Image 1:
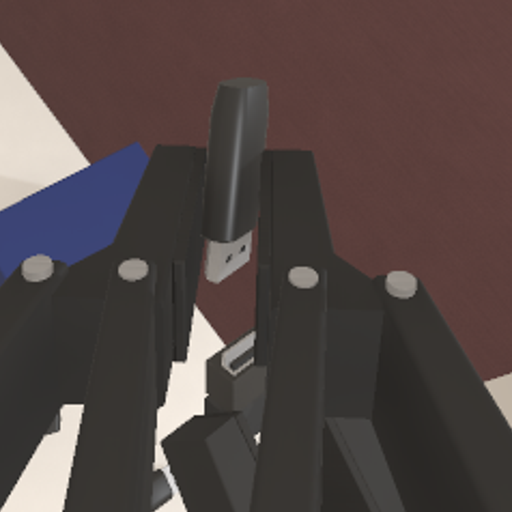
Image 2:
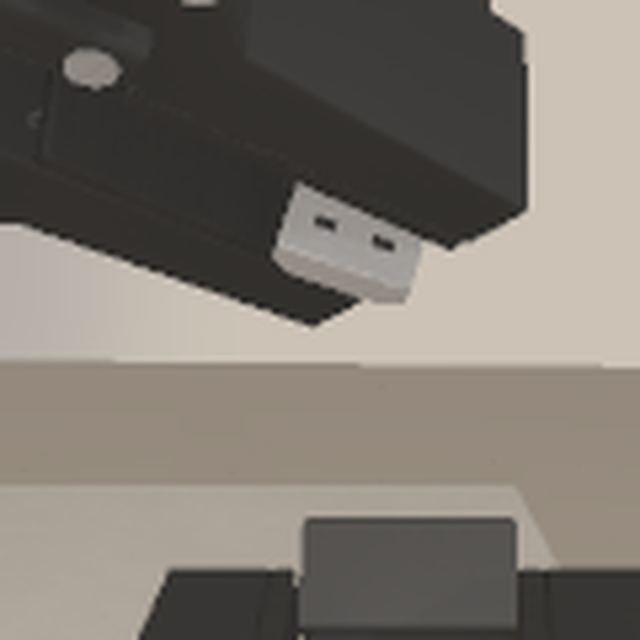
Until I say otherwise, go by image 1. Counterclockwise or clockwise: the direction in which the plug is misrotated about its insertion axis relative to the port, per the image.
counterclockwise

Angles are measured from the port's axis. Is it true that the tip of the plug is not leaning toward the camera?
No

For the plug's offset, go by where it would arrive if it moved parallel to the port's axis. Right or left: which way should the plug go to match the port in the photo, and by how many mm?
Right, 5.7 mm

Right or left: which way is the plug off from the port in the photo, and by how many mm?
Left, 5.7 mm

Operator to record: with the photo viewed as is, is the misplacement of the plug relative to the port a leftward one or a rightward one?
Leftward

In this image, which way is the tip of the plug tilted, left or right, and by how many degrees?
Left, 4.2 degrees

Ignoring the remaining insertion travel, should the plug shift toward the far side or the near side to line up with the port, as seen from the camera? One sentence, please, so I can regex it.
It should shift toward the far side.

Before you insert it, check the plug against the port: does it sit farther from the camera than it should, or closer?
Closer

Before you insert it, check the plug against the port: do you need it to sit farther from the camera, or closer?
Farther
